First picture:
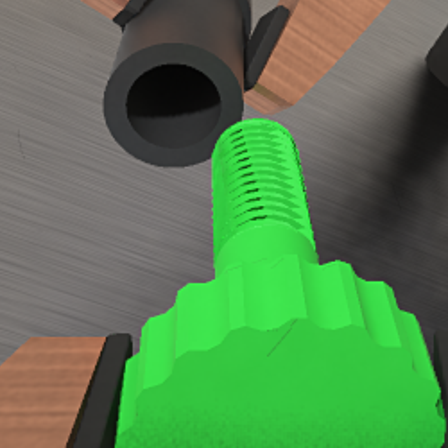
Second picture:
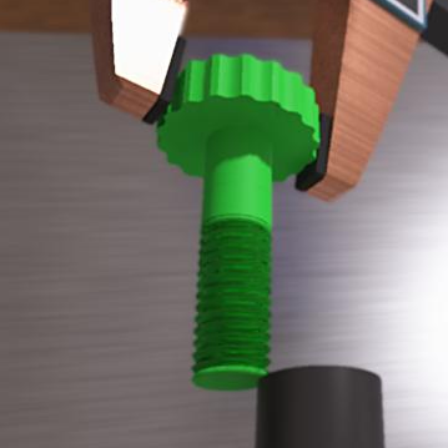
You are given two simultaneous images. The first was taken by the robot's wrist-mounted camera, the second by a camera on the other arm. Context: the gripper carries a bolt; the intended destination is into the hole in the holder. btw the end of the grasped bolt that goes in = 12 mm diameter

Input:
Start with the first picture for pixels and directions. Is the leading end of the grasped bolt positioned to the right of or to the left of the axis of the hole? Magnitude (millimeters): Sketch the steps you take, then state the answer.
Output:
Tip at (255, 154), hole at (173, 106)
Gap along the axis ≈ 0.3 mm
Pushed straight in, it lands at (255, 153)
Its miss has a component of 84.0 px to the right
Scale that way ≈ 7.38 px/mm
Offset = 84.0 / 7.38 = 11.4 mm
Final answer: Right, 11.4 mm
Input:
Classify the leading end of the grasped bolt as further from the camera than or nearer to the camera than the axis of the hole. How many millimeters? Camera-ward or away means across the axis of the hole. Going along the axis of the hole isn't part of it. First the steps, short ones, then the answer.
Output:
The first picture: tip at (255, 154), hole at (173, 106)
The second picture: tip at (231, 382), hole at (320, 382)
Let g be the gap along the axis, d the offset away from the first picture's camera, and s the offset to the right in the first picture
s ≈ 11.4 mm
In the first picture it looks 5.1 mm out along the axis: 0.46 g + 0.89 d - 0.09 s = 5.1
In the second picture it looks 0.3 mm out along the axis: 0.97 g - 0.22 d + 0.13 s = 0.3
Solving: g = 0.3 mm, d = 6.7 mm
Final answer: Further, 6.7 mm
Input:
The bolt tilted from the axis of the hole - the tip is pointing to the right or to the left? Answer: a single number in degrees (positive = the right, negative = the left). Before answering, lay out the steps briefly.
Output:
Tip at (255, 154)
30 mm back along its center line: (269, 296)
If it were straight, that would be at (259, 297)
The difference has a component of 10.1 px to the right
At about 9.34 px/mm, that's 10.1 / 9.34 = 1.1 mm
Its rear end leans asin(1.1 / 30) = 2° that way, so its tip points to the left
Final answer: -2
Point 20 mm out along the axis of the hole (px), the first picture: (161, 187)
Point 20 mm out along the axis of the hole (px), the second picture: (320, 263)
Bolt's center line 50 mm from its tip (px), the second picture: (240, 113)
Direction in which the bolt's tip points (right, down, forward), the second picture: [0.07, 0.89, -0.46]
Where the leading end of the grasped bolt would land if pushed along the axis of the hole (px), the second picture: (231, 384)
